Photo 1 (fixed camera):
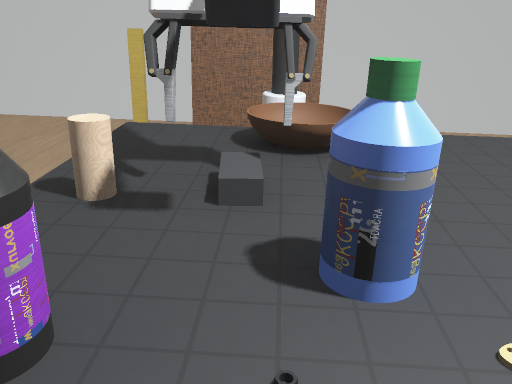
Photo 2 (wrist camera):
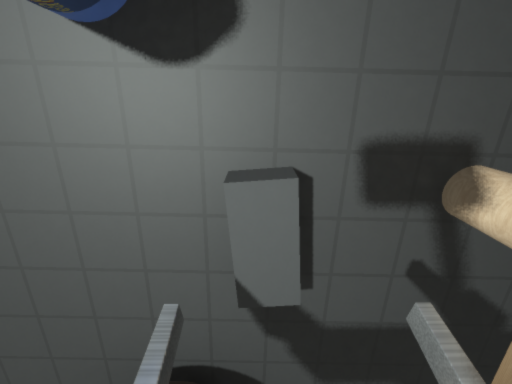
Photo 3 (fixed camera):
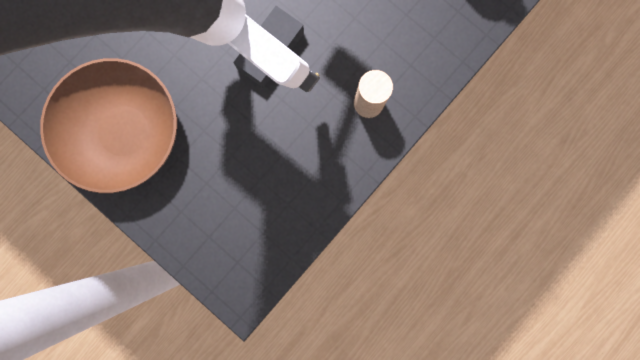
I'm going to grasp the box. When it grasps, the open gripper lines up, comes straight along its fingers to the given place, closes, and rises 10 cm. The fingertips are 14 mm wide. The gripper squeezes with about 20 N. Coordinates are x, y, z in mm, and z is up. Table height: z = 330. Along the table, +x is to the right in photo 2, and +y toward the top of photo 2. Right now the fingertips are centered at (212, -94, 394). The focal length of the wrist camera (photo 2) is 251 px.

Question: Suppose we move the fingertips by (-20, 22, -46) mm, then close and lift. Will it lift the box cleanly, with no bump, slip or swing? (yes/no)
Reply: yes

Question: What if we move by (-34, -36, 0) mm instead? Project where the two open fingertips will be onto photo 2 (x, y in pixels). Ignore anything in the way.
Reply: (122, 366) and (330, 365)

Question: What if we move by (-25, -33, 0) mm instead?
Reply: (139, 363) and (348, 362)

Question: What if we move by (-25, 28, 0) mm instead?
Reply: (117, 260) and (365, 258)

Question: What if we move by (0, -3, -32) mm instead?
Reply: (197, 274) and (378, 273)

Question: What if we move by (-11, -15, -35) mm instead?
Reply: (181, 287) and (354, 286)

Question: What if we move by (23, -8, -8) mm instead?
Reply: (233, 312) and (444, 310)

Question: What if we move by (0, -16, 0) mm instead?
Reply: (185, 338) and (404, 336)
